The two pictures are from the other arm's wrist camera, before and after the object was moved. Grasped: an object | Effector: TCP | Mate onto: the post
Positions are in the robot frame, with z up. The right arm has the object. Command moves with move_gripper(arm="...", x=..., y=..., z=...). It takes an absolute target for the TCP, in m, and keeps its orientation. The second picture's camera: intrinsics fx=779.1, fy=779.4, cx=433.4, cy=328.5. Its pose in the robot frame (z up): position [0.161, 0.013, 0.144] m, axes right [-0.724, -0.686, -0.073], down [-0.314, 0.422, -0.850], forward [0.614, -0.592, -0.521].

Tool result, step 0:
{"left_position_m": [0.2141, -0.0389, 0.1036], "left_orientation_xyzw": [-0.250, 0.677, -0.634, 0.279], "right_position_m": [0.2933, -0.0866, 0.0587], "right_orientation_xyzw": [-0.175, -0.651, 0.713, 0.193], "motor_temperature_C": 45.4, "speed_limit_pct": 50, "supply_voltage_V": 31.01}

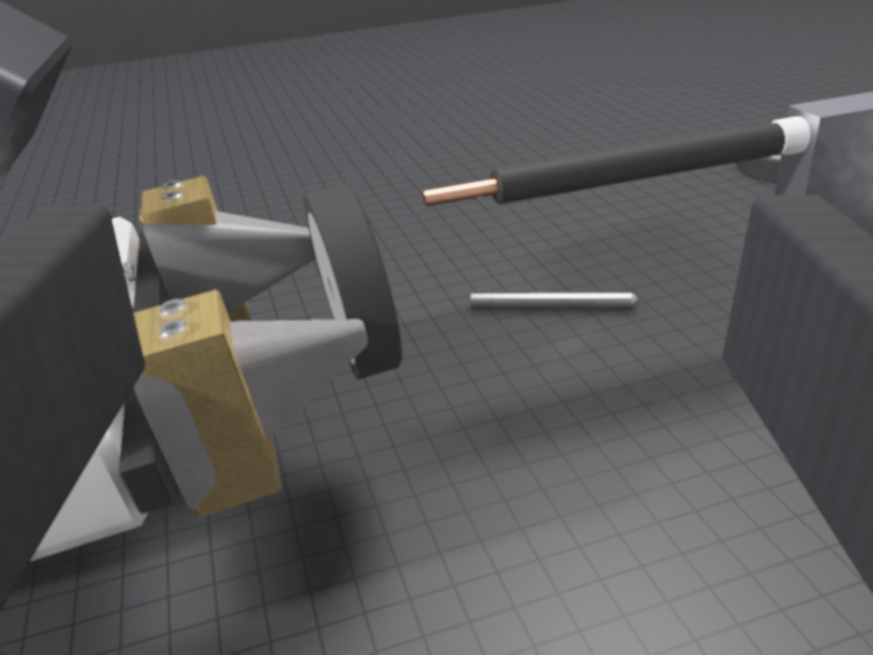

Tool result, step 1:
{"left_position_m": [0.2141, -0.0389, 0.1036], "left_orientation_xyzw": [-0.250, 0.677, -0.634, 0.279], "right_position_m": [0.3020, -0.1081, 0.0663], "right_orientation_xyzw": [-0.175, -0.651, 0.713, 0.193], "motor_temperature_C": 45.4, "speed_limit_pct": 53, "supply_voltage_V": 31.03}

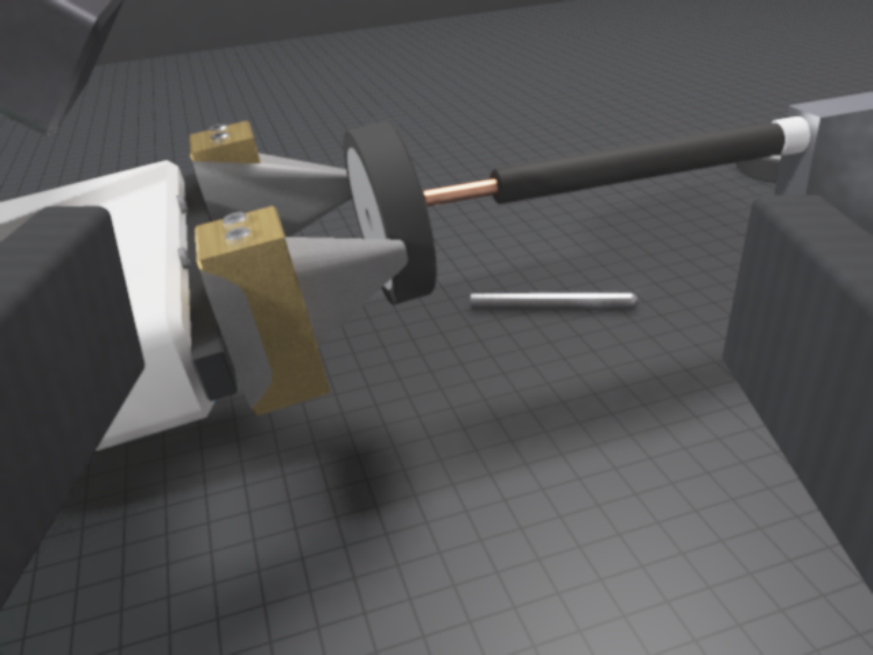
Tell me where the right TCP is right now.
[0.3020, -0.1081, 0.0663]
